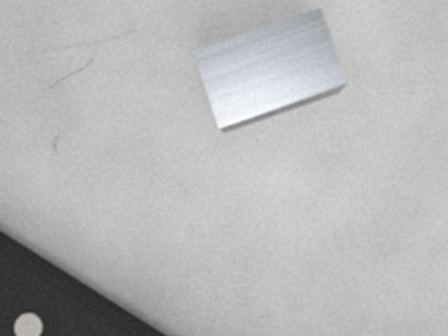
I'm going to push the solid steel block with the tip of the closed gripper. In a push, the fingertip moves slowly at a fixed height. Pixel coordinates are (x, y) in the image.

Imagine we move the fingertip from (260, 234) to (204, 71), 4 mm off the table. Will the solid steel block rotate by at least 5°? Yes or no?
Yes
